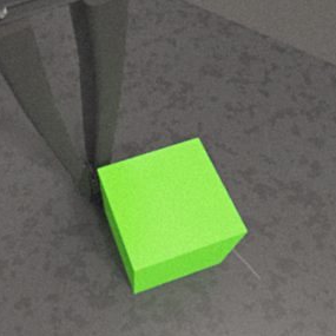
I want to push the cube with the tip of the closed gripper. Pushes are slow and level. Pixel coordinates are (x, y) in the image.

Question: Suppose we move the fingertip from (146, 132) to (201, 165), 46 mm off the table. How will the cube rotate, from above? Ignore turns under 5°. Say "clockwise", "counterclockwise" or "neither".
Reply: clockwise
